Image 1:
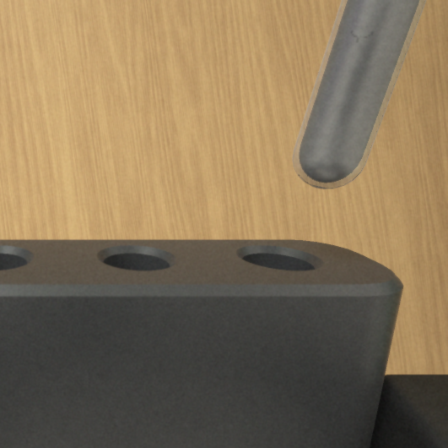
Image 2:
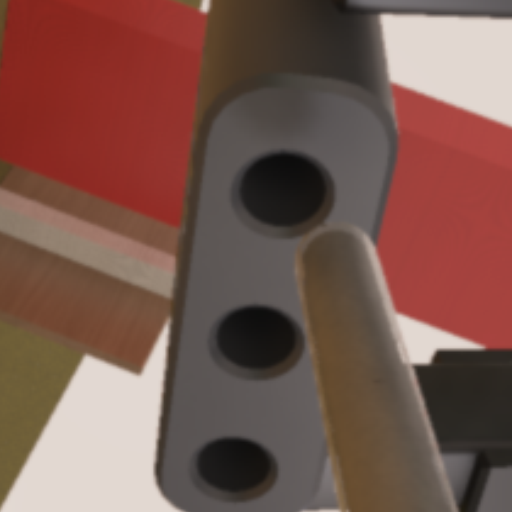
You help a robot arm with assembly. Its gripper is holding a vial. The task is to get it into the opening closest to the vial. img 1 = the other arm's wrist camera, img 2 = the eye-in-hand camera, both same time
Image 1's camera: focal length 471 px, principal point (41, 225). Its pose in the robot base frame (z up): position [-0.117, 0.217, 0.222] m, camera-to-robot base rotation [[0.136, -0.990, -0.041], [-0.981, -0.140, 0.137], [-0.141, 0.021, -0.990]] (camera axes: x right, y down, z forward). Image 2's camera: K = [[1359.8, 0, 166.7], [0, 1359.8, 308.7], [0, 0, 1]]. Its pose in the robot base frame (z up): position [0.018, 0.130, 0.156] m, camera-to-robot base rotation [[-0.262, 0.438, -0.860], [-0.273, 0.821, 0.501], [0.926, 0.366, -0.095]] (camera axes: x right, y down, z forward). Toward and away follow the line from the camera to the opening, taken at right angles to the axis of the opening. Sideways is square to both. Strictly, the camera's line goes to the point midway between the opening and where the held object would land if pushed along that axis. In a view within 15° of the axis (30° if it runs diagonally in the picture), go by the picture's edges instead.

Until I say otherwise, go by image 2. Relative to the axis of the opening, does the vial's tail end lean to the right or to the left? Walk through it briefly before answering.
Leading end at (331, 246)
30 mm back along its center line: (369, 397)
If it were straight, that would be at (343, 441)
The difference has a component of 26.7 px to the right
At about 12.0 px/mm, that's 26.7 / 12.0 = 2.2 mm
Its tail end leans asin(2.2 / 30) = 4° that way, so its leading end points to the left
So: Right
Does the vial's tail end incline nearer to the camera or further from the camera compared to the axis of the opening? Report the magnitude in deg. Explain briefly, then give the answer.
Leading end at (331, 246)
30 mm back along its center line: (369, 397)
If it were straight, that would be at (343, 441)
The difference has a component of 39.9 px nearer to the camera
At about 9.02 px/mm, that's 39.9 / 9.02 = 4.4 mm
Its tail end leans asin(4.4 / 30) = 8° that way, so its leading end points further from the camera
So: 8° nearer
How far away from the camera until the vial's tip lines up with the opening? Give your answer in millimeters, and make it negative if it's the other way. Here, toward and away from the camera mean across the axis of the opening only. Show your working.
Image 2: leading end at (331, 246), opening at (282, 195)
Image 1: leading end at (318, 187), opening at (278, 257)
Let g be the gap along the axis, d the offset away from image 2's camera, and s the offset to the right in image 2
s ≈ 5.0 mm
In image 2 it looks 5.3 mm out along the axis: 0.52 g + 0.85 d - 0.03 s = 5.3
In image 1 it looks 9.7 mm out along the axis: 0.96 g - 0.18 d - 0.22 s = 9.7
Solving: g = 11.2 mm, d = -0.4 mm
So: 0.4
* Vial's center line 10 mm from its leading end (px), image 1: (344, 109)
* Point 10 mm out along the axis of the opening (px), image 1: (287, 189)
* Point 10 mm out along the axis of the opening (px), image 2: (283, 245)
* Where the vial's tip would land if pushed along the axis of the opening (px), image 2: (328, 189)
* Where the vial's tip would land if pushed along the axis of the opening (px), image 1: (305, 268)
